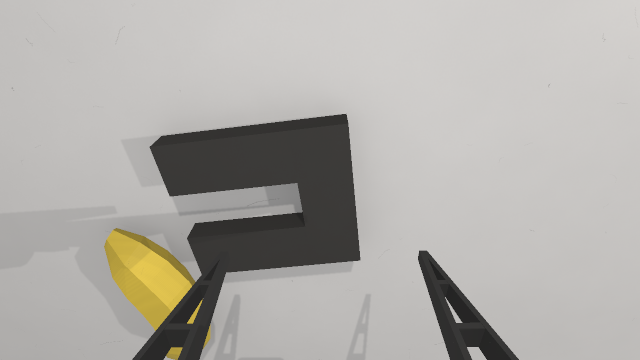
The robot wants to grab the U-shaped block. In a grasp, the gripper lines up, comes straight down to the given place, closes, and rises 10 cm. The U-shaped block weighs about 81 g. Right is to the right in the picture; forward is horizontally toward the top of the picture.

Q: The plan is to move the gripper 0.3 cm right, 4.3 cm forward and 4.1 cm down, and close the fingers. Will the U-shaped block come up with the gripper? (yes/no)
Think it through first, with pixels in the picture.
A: Open fingertips: (243, 129) and (415, 127)
Their height above the table: 0.9 cm
Way in: a finger hits the U-shaped block at (235, 137).
Answer: no

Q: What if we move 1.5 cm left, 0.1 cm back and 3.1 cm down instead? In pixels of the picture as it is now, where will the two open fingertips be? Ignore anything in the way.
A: (215, 215) and (374, 214)

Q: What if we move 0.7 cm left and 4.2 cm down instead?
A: (234, 202) and (385, 201)

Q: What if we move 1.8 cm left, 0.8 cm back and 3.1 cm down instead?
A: (212, 226) and (368, 225)

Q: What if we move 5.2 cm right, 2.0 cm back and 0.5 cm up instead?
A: (346, 295) and (529, 294)
